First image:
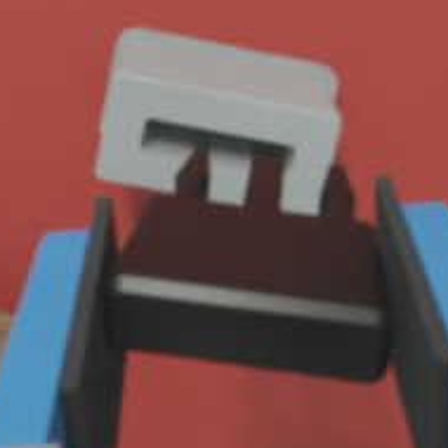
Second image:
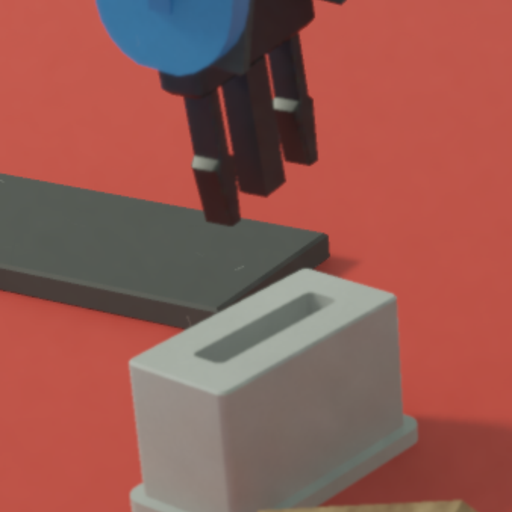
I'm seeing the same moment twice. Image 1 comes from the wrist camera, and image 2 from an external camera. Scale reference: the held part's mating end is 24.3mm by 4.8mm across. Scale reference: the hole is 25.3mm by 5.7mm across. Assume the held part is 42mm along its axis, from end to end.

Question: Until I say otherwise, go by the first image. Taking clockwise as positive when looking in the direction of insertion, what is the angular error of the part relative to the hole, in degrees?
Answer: -6°

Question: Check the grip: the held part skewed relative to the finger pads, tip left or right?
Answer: Right

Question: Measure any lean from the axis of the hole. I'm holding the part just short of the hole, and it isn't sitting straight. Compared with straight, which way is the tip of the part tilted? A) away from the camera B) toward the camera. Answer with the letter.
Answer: A

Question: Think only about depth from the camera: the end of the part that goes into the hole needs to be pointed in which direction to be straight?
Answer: Toward the camera

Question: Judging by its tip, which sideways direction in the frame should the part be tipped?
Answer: Left

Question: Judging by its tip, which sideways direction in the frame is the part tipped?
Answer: Right

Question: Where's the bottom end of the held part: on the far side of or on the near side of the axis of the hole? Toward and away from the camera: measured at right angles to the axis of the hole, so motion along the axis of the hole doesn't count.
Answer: Near side

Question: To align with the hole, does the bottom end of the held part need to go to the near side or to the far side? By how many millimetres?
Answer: 2.6 mm to the far side

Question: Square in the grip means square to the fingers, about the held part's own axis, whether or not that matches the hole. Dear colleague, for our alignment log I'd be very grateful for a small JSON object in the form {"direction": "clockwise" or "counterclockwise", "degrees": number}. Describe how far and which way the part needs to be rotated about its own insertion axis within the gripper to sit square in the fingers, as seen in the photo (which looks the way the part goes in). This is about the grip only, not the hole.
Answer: {"direction": "counterclockwise", "degrees": 10}

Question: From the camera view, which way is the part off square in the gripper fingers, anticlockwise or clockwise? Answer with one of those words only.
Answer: clockwise

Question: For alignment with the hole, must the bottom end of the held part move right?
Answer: No

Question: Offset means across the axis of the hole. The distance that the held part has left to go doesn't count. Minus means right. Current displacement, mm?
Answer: -7.3 mm

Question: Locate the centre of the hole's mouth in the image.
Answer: x=218, y=148

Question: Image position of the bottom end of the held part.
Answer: x=267, y=172

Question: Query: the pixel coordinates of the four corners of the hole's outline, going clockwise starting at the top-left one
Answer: x=145, y=117, x=297, y=146, x=289, y=179, x=139, y=150

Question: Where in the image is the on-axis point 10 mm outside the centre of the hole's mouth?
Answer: x=217, y=172

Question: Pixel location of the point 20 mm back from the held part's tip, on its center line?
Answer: x=258, y=233

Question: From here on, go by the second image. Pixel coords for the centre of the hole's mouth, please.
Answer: x=266, y=326

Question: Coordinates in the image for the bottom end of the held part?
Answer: x=263, y=189

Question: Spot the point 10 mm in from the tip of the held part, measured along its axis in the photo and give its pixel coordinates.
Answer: x=252, y=125

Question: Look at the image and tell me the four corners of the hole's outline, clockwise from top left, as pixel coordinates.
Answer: x=190, y=354, x=309, y=291, x=338, y=300, x=220, y=365

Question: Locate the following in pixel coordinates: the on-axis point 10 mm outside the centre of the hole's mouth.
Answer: x=260, y=262

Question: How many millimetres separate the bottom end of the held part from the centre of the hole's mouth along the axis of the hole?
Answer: 17.8 mm

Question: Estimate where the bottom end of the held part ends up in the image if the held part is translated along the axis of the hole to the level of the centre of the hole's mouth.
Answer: x=272, y=303

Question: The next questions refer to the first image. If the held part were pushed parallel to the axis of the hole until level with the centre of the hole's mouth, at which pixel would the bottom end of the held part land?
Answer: x=261, y=130

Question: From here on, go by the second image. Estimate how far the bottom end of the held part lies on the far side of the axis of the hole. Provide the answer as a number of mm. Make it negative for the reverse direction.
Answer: 7.7

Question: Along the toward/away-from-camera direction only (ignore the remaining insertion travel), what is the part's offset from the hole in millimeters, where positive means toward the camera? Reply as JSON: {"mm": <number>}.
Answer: {"mm": -7.7}

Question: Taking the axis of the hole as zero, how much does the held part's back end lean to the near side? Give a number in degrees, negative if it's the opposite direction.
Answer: 4

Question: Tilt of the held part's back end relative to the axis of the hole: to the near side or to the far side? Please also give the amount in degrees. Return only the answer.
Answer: 4° to the near side
